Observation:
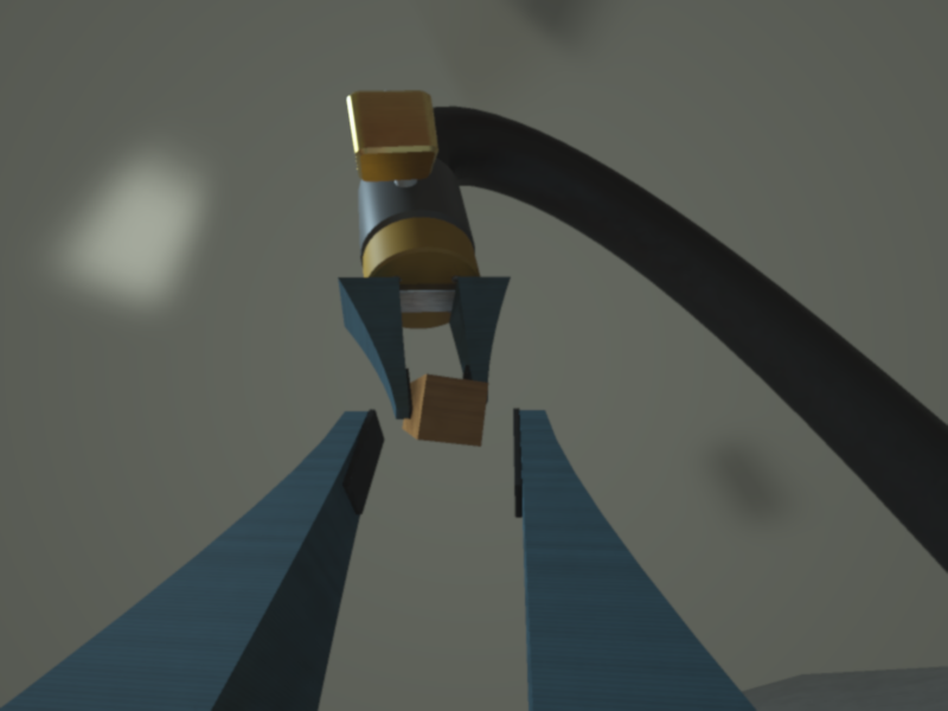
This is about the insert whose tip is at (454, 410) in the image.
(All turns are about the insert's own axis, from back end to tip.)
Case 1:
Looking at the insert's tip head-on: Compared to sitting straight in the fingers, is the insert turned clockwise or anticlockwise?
Clockwise

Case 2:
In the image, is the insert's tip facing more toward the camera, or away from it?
Toward
